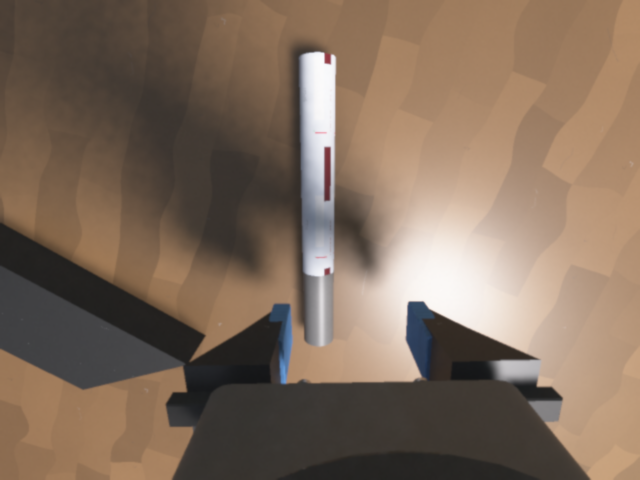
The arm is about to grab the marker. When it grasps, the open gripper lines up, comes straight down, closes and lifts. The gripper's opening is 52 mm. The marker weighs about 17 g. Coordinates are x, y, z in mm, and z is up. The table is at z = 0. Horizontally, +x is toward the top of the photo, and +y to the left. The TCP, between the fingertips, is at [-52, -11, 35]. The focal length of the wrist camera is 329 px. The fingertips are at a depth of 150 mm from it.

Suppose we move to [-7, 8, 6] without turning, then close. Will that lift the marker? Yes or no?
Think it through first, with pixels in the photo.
Open fingertips: [257, 214] and [360, 212]
Their height above the table: 6 mm
Way in: clear.
The fingers overlap it by 11 mm from their tips.
Width at the pads: 16 mm
Once gripped, the pads press on it head-on.
Weight: about 17 g
Center of mass: [318, 214], 0 mm horizontally from the middle of where it's gripped
The pads can hold that.
Answer: Yes

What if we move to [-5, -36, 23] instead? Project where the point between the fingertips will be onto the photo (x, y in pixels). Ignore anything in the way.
[405, 216]
